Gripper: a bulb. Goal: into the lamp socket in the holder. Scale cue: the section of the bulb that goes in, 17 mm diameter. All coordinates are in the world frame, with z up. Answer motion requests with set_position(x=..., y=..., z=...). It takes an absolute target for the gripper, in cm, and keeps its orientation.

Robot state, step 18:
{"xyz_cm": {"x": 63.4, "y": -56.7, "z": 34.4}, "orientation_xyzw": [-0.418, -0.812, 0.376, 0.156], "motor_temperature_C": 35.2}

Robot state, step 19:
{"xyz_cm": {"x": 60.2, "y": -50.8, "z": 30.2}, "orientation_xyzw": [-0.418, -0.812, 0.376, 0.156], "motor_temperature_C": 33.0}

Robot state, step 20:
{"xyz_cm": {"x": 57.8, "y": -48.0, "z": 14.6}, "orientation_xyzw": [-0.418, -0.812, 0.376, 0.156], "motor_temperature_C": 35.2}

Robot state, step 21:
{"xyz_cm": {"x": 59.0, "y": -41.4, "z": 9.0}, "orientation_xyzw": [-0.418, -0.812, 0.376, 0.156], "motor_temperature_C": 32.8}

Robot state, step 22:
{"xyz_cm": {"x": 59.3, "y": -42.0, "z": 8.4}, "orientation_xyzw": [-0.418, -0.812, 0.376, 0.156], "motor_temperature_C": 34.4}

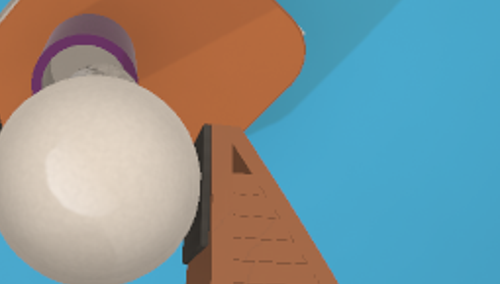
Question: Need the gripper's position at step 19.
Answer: {"x": 60.2, "y": -50.8, "z": 30.2}
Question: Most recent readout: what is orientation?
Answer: [-0.418, -0.812, 0.376, 0.156]
